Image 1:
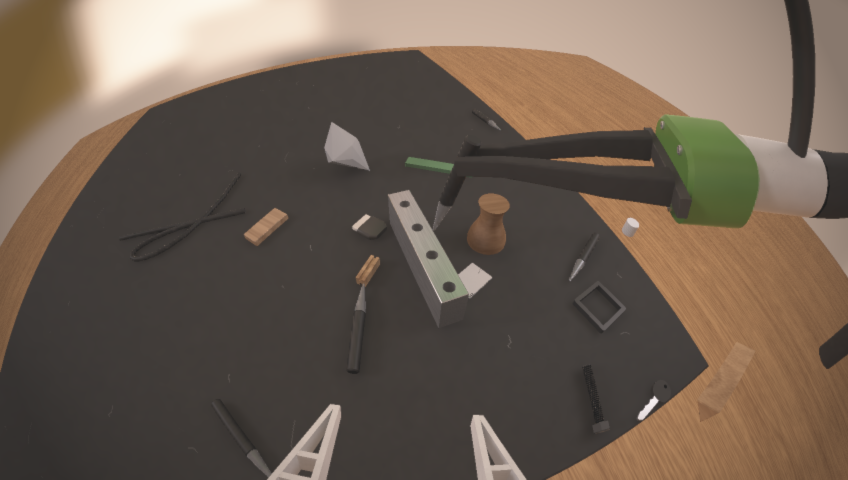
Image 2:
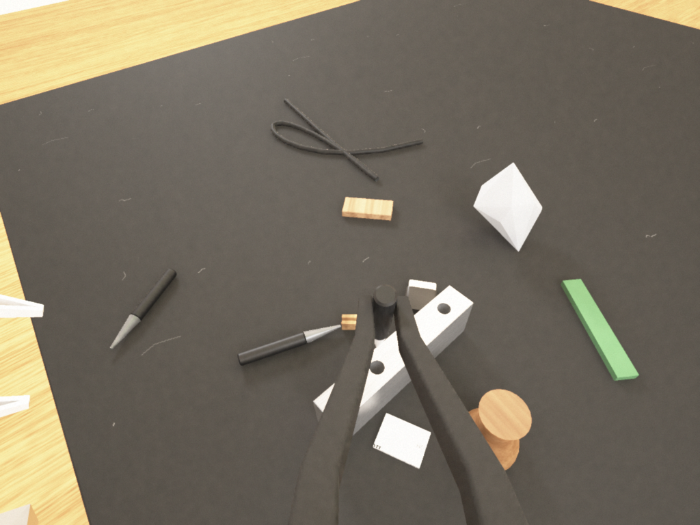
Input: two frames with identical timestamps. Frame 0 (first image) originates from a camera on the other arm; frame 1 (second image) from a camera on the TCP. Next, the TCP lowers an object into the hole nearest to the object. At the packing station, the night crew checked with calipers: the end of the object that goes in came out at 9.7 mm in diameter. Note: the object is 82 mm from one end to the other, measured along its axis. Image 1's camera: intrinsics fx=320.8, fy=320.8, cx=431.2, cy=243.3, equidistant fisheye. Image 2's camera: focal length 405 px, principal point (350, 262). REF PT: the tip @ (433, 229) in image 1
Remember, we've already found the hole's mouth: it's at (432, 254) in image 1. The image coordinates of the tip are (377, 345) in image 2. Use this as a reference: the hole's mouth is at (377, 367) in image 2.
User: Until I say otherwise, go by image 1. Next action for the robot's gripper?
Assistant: Tilt the object's back end 14.1 degrees to the left and 4.0 degrees further from the camera, pivoting on its tip. Shift the object 0.7 mm further from the camera. Then guide it straight in.
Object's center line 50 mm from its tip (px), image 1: (455, 179)
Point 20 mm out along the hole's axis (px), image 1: (432, 237)
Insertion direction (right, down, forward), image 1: [-0.03, 0.68, 0.73]
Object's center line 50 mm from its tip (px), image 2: (381, 319)
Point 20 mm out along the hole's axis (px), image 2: (377, 352)
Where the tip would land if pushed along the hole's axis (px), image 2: (376, 368)
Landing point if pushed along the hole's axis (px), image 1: (432, 255)
